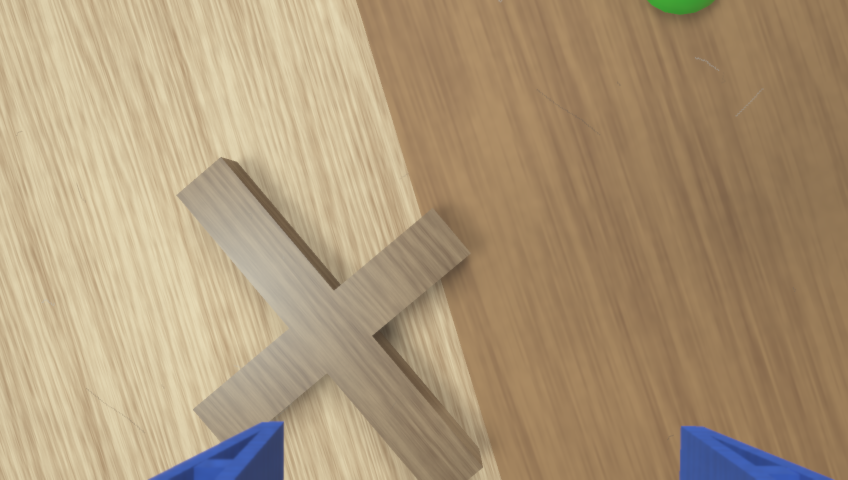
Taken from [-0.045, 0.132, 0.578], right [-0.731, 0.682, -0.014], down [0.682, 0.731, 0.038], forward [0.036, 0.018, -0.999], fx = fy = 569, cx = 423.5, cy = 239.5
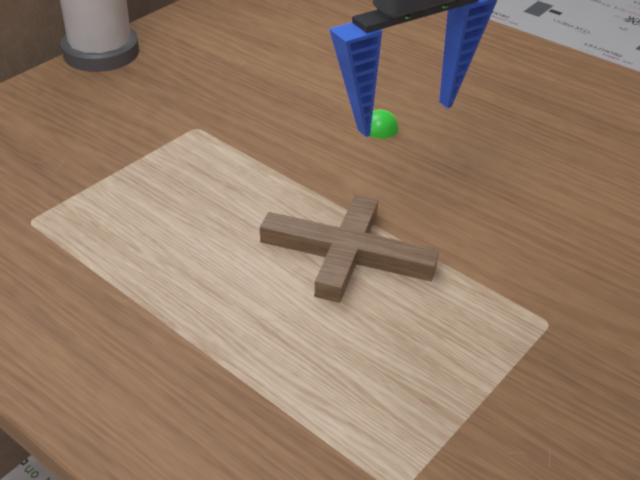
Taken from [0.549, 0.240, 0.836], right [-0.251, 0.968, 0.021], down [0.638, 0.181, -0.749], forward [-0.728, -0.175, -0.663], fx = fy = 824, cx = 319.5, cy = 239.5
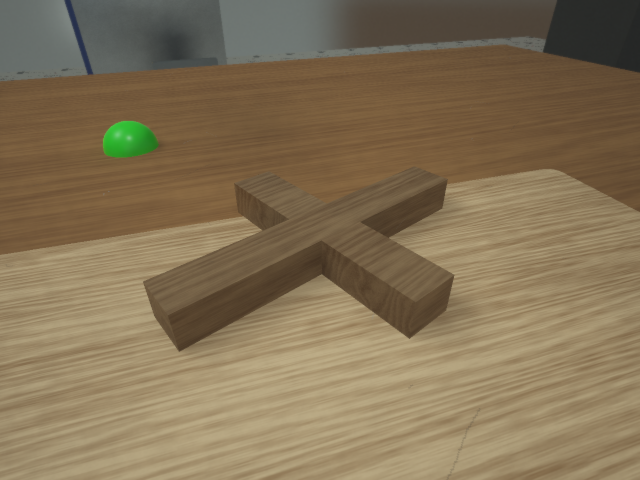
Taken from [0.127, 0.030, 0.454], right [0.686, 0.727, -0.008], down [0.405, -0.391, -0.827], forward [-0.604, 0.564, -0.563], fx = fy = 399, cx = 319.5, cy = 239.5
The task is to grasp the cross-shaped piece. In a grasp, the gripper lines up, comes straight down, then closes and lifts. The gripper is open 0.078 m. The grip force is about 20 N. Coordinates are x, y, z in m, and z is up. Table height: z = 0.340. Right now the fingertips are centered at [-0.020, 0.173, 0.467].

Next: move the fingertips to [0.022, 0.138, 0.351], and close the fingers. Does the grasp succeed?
Yes
